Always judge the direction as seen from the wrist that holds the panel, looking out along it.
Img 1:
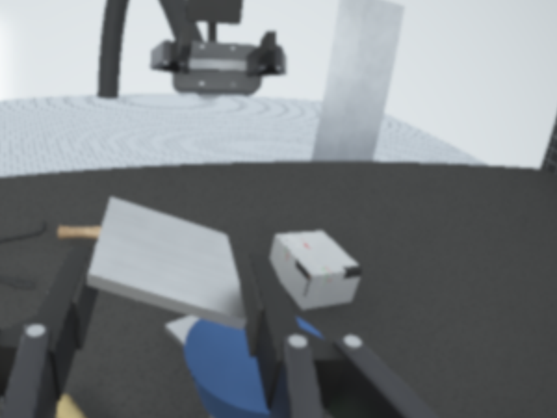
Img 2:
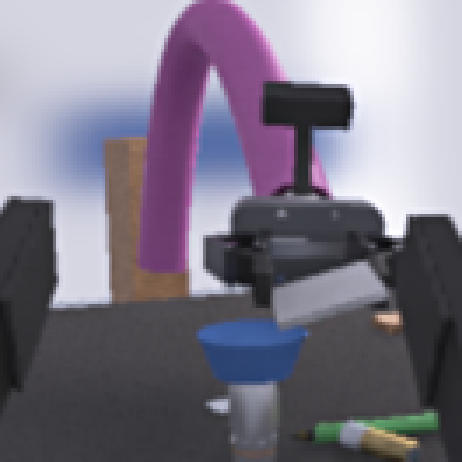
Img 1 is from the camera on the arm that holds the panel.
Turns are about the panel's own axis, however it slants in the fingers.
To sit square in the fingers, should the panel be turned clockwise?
No
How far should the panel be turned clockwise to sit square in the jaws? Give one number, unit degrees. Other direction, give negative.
-18.0
